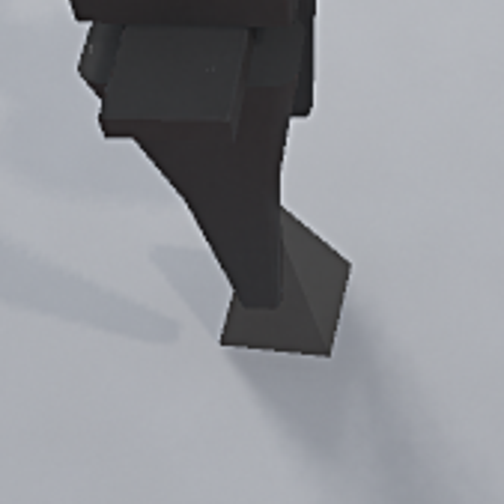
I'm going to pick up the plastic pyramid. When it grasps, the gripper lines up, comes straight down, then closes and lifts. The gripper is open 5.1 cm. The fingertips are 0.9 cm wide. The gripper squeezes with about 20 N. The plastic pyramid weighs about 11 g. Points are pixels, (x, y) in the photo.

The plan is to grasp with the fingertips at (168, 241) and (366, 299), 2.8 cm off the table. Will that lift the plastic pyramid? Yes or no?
No
